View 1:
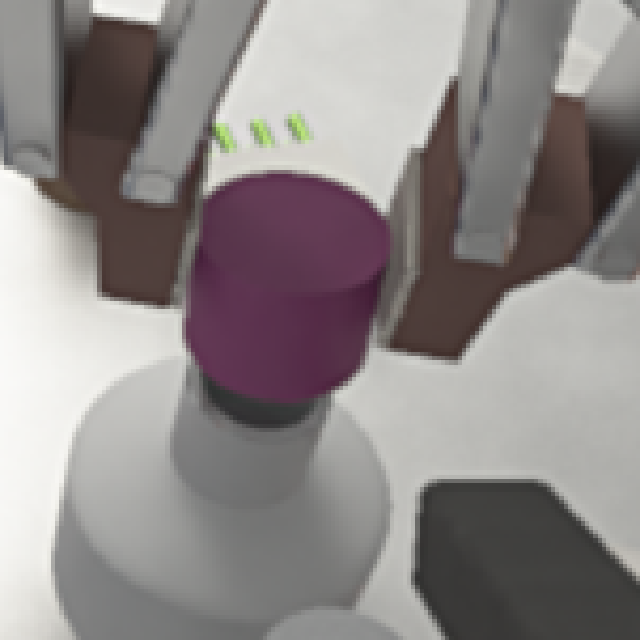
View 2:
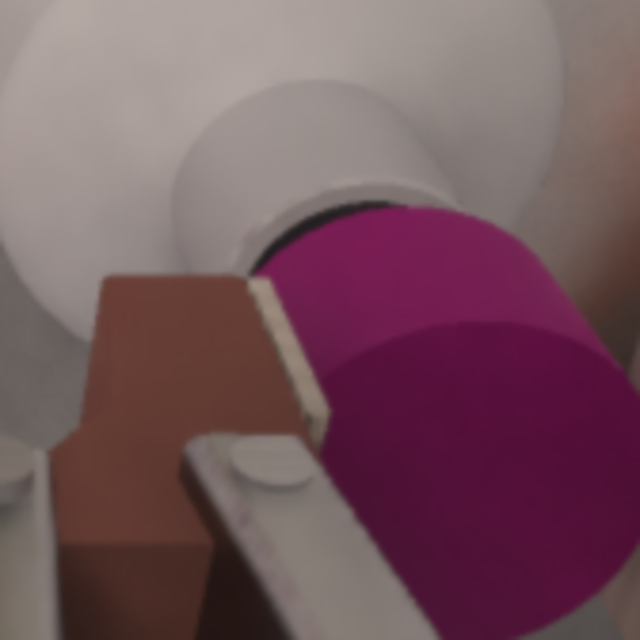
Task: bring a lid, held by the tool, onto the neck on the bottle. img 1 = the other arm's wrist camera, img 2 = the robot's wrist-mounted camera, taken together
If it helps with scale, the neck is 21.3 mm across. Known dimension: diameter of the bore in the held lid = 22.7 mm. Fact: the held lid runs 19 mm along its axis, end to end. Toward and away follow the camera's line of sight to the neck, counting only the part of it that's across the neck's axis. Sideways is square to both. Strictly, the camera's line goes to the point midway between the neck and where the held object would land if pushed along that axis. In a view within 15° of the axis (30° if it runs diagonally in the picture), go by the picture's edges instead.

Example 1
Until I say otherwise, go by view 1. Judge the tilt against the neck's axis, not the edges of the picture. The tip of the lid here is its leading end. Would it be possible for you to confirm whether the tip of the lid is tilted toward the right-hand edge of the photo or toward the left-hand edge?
It is tilted toward the right-hand edge.
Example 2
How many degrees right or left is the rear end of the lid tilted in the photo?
6° left.
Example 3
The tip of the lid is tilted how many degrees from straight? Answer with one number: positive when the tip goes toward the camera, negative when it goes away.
+6°
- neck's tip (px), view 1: (260, 381)
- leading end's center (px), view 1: (274, 337)
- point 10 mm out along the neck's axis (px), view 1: (274, 336)
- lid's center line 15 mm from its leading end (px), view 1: (288, 254)
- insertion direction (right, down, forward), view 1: [-0.06, 0.63, 0.78]
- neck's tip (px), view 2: (350, 297)
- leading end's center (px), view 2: (387, 363)
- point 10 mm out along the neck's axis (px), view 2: (387, 368)
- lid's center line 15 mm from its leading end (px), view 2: (438, 463)
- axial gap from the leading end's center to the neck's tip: 10 mm
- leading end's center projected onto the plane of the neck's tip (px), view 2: (352, 295)
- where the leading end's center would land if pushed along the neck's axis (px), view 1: (261, 380)
